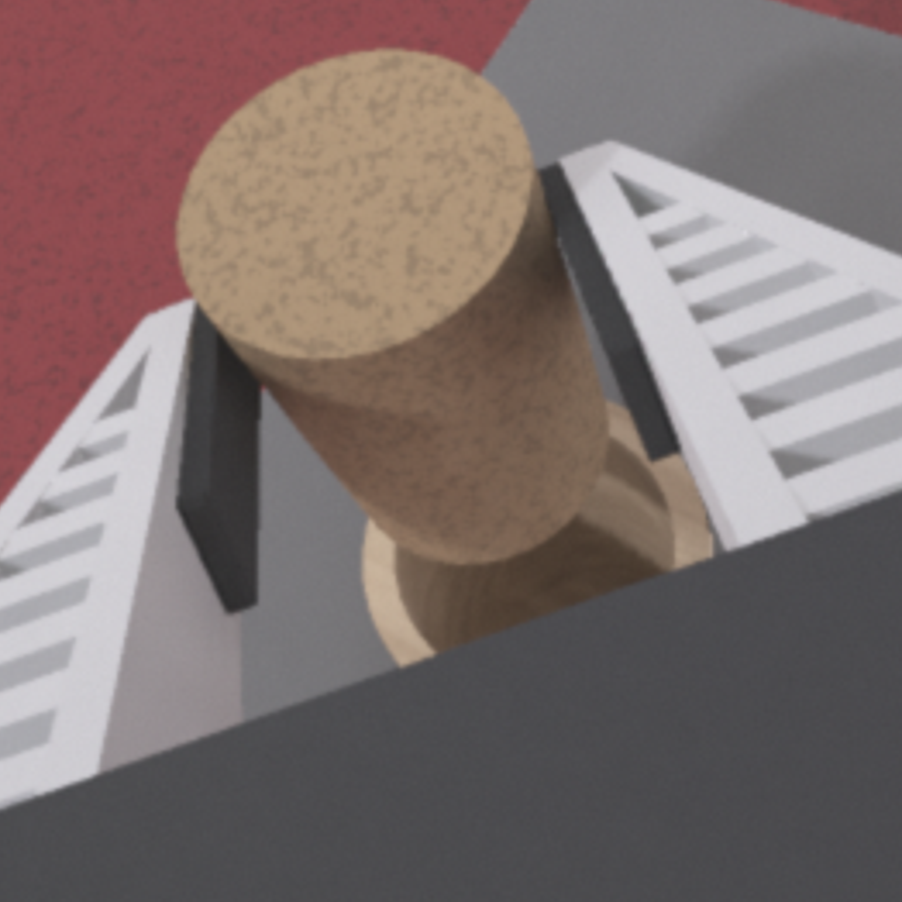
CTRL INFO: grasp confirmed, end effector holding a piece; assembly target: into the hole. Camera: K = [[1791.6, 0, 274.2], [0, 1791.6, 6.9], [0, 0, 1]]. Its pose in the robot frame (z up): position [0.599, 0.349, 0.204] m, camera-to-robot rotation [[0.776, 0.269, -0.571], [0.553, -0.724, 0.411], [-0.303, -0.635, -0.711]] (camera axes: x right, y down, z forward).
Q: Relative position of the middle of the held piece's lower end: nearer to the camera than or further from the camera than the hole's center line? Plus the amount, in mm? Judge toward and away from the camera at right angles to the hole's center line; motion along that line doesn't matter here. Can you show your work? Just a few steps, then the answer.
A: Lower end at (476, 436), hole at (531, 545)
Gap along the axis ≈ 13.9 mm
Pushed straight in, it lands at (511, 509)
Its miss has a component of 41.4 px further from the camera
Scale that way ≈ 10.74 px/mm
Offset = 41.4 / 10.74 = 3.9 mm
Answer: further, 3.9 mm

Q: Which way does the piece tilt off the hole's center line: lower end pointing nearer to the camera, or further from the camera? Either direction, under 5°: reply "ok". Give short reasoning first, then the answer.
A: If it were straight, the piece would be seen about 30° from end-on
It's seen about 31° from end-on
Its tail end leans 31 - 30 = 1° further from the camera, so its lower end points nearer to the camera
Answer: ok

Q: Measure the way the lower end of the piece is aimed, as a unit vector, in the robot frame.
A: [0.02, 0.01, -1.00]

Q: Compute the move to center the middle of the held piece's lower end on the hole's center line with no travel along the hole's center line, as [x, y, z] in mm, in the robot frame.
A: [3.3, -2.1, 0.0]

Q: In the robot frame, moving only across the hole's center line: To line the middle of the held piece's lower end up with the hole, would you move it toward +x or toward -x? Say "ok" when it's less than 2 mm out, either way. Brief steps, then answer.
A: Move to the right ≈ 0.2 mm, along [0.58, 0.81, 0.00]
Move further from the camera ≈ -3.9 mm, along [-0.81, 0.58, 0.00]
x: 0.2 × 0.58 + -3.9 × -0.81 = 3.3 mm
Answer: +x

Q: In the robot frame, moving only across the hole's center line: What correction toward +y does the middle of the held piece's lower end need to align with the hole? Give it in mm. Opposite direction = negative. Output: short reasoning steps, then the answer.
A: Move to the right ≈ 0.2 mm, along [0.58, 0.81, 0.00]
Move further from the camera ≈ -3.9 mm, along [-0.81, 0.58, 0.00]
y: 0.2 × 0.81 + -3.9 × 0.58 = -2.1 mm
Answer: -2.1
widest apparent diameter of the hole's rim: 283 px
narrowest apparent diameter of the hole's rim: 266 px
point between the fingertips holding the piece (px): (395, 276)
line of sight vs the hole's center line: 26°
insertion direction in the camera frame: [0.30, 0.64, 0.71]
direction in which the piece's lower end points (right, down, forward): [0.32, 0.64, 0.70]
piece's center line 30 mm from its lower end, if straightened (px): (381, 238)
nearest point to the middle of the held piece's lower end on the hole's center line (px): (496, 473)
